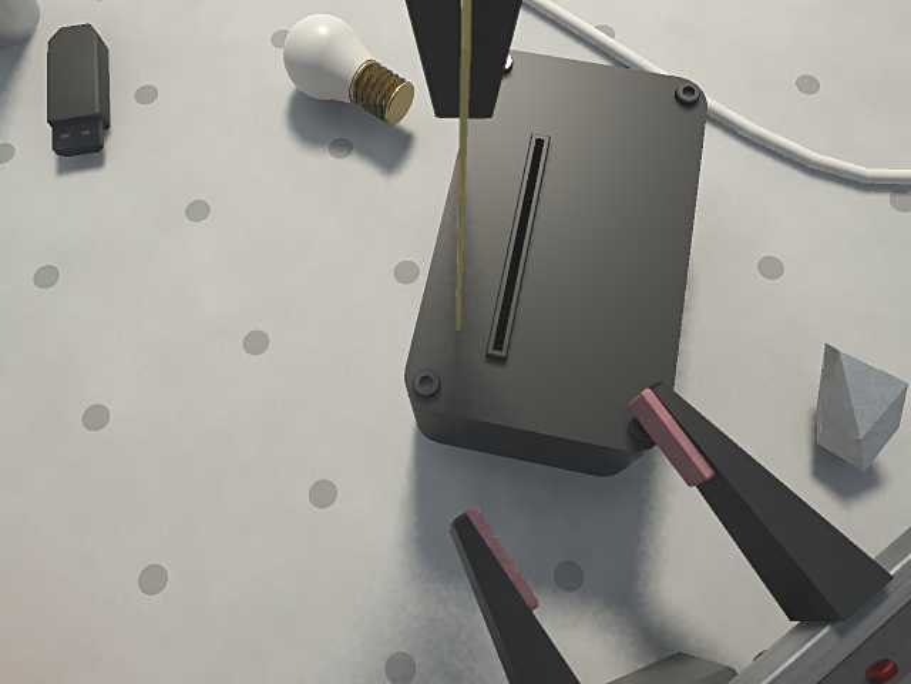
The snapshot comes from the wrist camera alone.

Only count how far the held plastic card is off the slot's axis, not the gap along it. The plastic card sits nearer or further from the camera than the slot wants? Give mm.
Further, 2.3 mm.
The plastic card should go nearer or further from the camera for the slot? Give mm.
Nearer, 2.3 mm.
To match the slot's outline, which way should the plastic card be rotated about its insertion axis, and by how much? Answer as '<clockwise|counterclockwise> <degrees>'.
clockwise 11
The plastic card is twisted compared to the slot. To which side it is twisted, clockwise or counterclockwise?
Counterclockwise
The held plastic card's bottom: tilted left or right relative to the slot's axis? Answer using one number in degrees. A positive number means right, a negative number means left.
-1
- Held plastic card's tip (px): [459, 219]
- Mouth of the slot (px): [519, 239]
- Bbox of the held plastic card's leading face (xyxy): [455, 123, 463, 324]
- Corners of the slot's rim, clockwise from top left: [535, 138], [544, 139], [502, 350], [492, 348]
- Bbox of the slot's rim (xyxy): [492, 138, 544, 350]
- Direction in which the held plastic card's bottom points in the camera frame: [-0.01, 0.32, 0.95]
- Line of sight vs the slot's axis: 27°
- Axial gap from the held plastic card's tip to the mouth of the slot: 0.0036 m
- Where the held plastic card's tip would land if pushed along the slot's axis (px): [459, 226]
